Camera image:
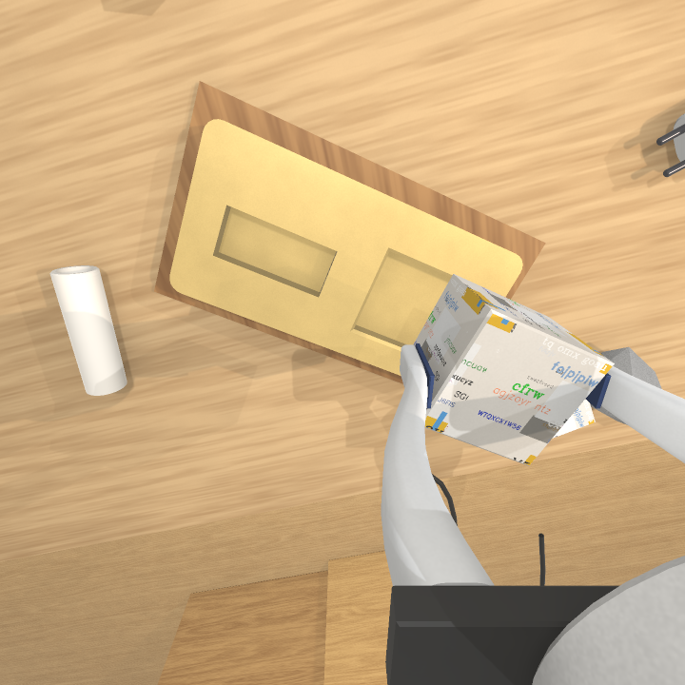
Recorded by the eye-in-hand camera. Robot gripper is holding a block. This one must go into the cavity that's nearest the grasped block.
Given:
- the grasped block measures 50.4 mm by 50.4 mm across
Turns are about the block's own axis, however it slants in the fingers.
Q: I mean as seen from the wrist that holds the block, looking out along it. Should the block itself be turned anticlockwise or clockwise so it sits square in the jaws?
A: Anticlockwise

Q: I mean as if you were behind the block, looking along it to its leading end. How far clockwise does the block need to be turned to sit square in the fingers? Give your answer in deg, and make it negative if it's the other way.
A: -23

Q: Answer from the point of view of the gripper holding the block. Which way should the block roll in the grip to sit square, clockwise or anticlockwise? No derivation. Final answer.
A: Anticlockwise

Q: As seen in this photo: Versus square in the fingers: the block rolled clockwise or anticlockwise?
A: Clockwise
